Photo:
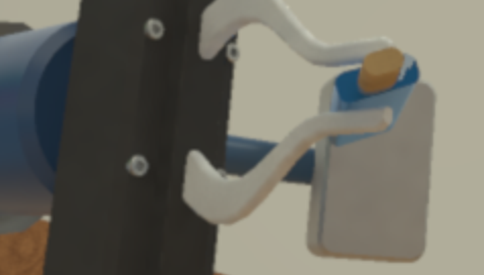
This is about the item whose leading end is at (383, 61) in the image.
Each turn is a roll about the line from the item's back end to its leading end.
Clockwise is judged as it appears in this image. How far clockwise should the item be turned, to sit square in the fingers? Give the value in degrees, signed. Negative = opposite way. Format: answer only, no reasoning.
22
